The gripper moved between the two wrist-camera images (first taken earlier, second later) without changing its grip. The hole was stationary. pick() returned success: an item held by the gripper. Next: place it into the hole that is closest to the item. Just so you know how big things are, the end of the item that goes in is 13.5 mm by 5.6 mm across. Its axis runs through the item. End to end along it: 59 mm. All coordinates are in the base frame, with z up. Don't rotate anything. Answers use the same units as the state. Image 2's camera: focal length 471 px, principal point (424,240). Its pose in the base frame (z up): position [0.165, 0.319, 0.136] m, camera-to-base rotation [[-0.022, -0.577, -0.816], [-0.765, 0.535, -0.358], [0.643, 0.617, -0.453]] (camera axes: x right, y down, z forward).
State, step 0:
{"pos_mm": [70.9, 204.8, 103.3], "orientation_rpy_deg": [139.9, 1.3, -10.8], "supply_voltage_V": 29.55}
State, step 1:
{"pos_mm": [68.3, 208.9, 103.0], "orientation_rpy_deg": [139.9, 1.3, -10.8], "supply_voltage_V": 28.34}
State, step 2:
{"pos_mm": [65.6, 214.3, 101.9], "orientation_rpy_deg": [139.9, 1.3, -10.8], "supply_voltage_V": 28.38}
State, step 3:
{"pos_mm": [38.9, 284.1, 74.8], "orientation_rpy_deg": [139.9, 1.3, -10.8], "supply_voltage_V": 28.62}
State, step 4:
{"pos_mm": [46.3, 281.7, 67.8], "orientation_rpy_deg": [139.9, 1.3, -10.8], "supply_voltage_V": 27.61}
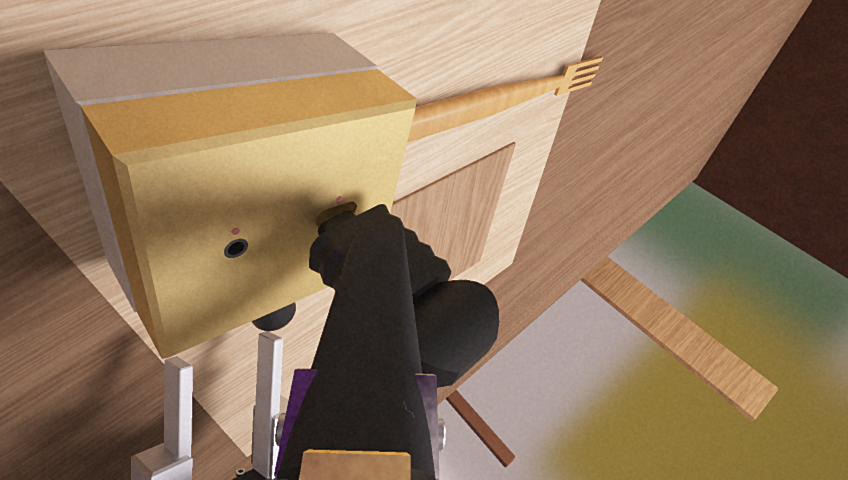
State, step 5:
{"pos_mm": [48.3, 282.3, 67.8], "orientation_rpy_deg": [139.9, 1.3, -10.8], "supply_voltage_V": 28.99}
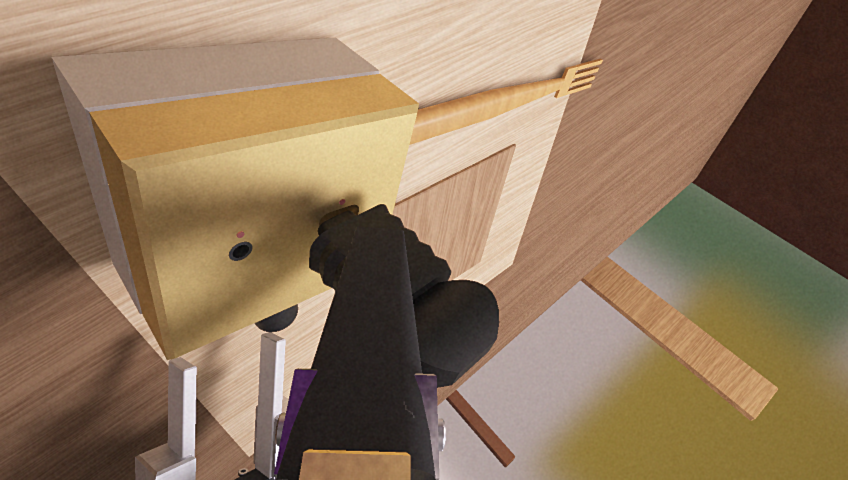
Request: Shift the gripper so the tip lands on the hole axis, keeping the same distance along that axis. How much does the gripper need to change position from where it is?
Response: [-0.8, -2.4, 0.0]
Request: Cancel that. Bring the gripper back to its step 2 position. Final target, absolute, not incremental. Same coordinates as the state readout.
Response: [65.6, 214.3, 101.9]
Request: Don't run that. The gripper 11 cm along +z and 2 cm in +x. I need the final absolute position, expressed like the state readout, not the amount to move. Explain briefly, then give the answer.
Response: Now at [48.3, 282.3, 67.8]
Move by [20.0, 0.0, 110.0]
x: 48.3 + 20.0 = 68.3
y: 282.3 + 0.0 = 282.3
z: 67.8 + 110.0 = 177.8
So: [68.3, 282.3, 177.8]
